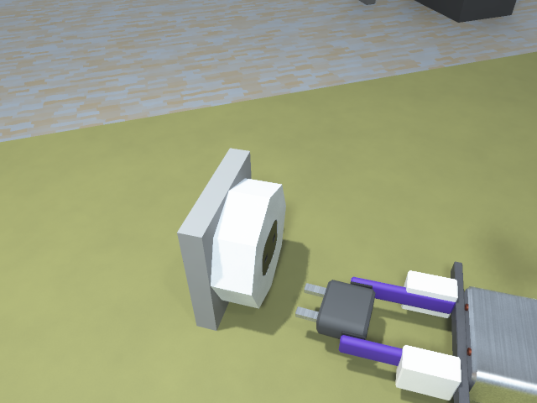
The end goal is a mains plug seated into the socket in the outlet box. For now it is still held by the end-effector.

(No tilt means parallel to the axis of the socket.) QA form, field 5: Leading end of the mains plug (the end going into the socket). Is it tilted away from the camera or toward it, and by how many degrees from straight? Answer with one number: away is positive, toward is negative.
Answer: 4.5°
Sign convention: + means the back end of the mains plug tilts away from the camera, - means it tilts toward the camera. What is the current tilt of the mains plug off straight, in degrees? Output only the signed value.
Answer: -4.5
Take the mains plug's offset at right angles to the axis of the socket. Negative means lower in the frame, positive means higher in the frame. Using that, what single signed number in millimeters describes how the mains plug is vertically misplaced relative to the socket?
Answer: -32.9 mm
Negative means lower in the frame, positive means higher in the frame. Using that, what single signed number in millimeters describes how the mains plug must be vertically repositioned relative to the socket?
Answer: +32.9 mm
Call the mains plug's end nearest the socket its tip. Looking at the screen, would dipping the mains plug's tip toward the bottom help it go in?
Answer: Yes
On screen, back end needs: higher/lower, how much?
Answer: Higher, 1.8°
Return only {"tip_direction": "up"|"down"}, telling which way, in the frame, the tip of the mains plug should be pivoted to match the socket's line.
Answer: {"tip_direction": "down"}
